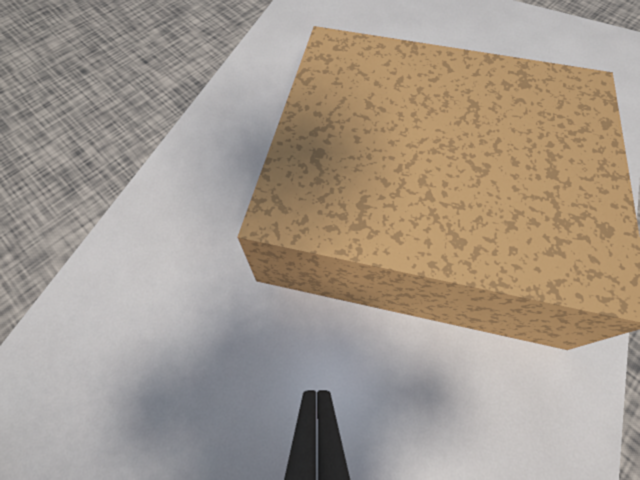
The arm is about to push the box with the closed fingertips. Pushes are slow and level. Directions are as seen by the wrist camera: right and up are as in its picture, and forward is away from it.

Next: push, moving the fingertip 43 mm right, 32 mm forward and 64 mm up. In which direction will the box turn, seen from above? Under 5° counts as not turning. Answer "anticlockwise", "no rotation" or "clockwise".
no rotation
